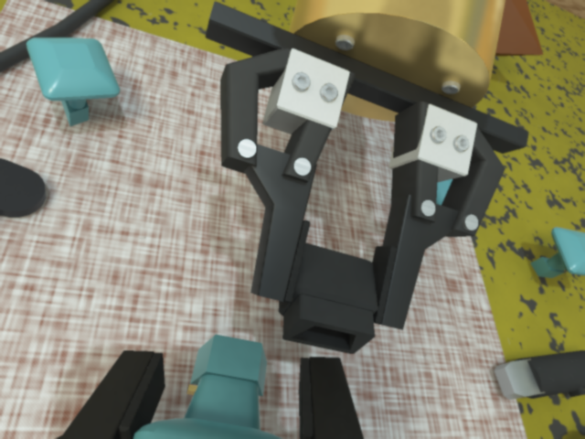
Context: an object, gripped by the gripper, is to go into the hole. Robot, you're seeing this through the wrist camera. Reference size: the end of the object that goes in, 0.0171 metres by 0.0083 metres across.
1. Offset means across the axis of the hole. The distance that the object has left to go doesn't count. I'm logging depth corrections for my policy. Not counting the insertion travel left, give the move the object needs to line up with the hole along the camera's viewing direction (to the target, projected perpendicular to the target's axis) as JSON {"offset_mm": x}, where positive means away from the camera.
{"offset_mm": 9}
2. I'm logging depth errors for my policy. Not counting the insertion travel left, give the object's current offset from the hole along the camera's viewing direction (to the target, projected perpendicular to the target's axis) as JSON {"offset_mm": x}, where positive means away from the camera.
{"offset_mm": -9}
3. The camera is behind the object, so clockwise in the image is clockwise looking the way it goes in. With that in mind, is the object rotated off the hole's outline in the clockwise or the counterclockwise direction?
It's rotated off in the counterclockwise direction.
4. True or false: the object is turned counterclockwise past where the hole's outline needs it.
True
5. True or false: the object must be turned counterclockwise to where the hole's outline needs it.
False
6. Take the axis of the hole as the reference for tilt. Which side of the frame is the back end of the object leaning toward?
Left
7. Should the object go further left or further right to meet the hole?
right
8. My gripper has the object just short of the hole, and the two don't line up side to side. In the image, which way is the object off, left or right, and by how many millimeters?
Left, 23 mm
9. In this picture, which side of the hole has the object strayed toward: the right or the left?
It has strayed toward the left.
